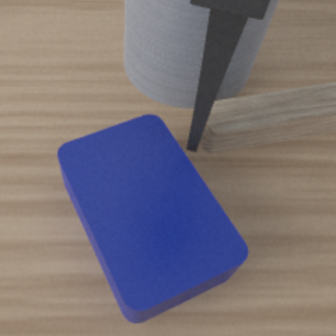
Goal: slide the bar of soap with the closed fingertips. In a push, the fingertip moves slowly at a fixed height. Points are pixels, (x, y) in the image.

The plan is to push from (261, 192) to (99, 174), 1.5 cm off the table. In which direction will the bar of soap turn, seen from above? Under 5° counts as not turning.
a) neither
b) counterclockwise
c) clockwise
b
